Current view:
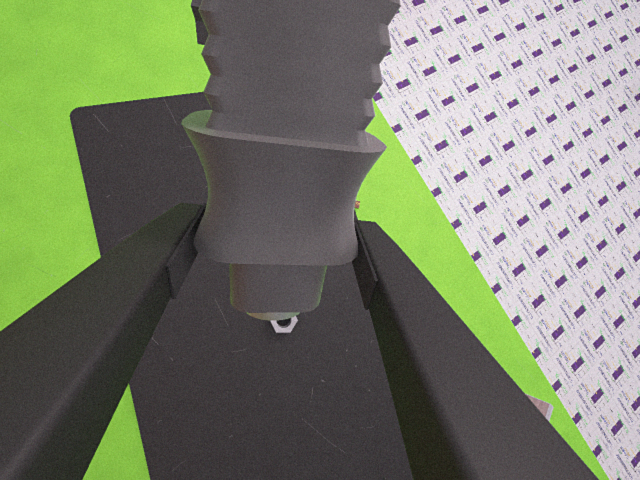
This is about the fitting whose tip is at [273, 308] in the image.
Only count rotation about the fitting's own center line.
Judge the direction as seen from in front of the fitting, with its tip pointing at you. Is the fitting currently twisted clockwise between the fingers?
Yes
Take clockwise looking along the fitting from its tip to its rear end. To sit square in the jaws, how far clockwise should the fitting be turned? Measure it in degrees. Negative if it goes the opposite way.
-4.9
